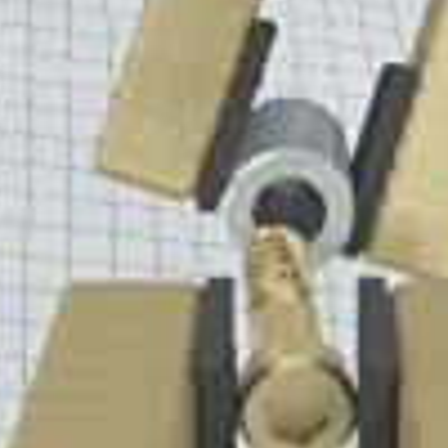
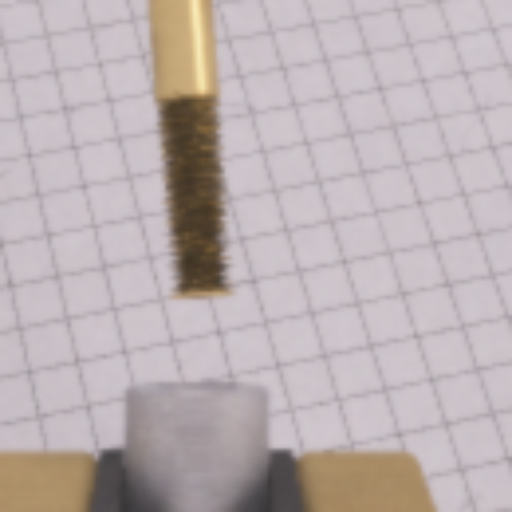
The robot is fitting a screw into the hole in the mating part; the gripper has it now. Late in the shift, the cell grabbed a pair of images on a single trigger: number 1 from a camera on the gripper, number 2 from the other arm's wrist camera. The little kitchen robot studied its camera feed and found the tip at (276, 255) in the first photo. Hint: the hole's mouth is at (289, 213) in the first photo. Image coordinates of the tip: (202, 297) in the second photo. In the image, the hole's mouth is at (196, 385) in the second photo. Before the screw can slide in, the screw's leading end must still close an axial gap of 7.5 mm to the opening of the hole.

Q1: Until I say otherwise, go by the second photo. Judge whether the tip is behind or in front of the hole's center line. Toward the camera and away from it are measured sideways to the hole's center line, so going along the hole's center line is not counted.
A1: behind

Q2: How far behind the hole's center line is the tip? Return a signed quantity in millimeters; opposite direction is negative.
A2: 2.2

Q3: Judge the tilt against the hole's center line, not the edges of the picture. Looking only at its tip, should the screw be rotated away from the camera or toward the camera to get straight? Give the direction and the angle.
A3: Away from the camera, 2°

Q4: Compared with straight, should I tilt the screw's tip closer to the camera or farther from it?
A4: Farther from the camera.

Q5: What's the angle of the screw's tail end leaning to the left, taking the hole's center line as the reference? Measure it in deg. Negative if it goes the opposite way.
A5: 4

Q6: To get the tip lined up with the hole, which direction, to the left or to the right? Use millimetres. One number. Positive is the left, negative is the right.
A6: 0.5

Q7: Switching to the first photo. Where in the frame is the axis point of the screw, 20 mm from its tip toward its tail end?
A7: (287, 342)

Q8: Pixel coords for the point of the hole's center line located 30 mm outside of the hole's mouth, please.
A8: (287, 315)

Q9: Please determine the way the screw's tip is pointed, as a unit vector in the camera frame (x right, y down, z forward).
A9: [-0.09, -0.22, 0.97]

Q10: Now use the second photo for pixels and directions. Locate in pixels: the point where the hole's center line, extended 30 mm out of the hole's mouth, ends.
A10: (196, 37)

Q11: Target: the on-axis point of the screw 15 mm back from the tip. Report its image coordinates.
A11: (189, 127)

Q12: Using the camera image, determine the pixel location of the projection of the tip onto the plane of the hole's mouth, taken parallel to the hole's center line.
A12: (202, 384)

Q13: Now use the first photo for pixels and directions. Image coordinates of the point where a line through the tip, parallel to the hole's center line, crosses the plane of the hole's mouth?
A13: (276, 232)

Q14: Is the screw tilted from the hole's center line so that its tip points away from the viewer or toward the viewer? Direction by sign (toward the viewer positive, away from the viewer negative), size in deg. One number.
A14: 4

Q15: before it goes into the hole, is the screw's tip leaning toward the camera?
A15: yes

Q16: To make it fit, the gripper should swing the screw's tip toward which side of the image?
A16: Right

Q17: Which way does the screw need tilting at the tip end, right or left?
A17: Right
